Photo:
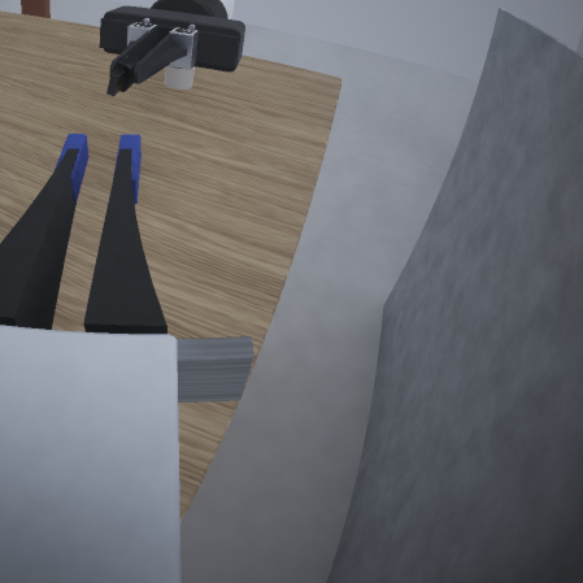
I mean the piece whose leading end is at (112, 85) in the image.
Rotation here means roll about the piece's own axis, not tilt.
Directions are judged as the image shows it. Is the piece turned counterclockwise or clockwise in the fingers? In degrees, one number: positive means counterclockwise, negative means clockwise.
-12
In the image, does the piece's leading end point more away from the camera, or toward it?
Toward
